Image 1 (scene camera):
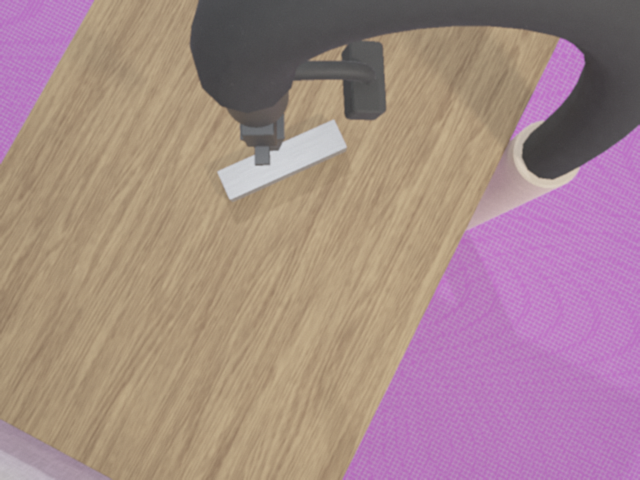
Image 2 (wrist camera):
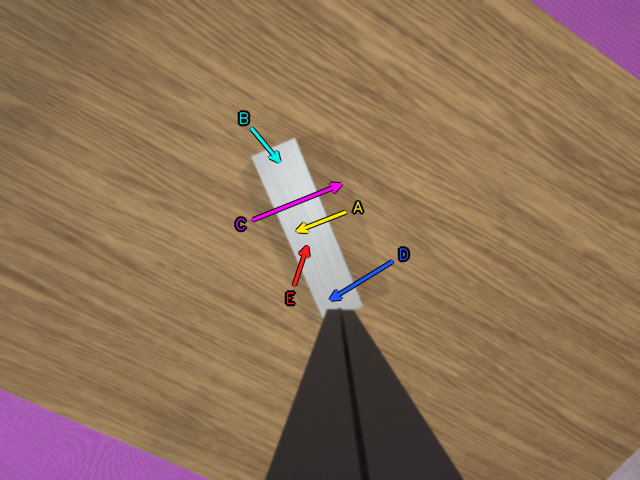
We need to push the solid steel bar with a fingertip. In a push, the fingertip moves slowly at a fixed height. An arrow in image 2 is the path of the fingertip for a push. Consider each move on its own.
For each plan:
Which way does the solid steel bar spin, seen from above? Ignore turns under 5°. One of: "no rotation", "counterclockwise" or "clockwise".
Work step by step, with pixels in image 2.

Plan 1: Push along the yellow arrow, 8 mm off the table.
Center of mass: [310, 232]
Path: [345, 212] to [298, 230]
Looking along the push, its line passes 6 mm right of the center of mass.
Pushing on the right turns it counterclockwise.
Answer: counterclockwise

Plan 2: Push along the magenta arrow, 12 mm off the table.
Center of mass: [310, 232]
Path: [253, 219] to [339, 184]
Looking along the push, its line passes 31 mm left of the center of mass.
Pushing on the left turns it clockwise.
Answer: clockwise

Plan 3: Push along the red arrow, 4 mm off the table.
Center of mass: [310, 232]
Path: [294, 284] to [306, 247]
Looking along the push, its line passes 1 mm right of the center of mass.
The fingertip meets that side 50° from head-on, so it slides along it, and the force ends up right of the center of mass.
That turns it counterclockwise.
Answer: counterclockwise
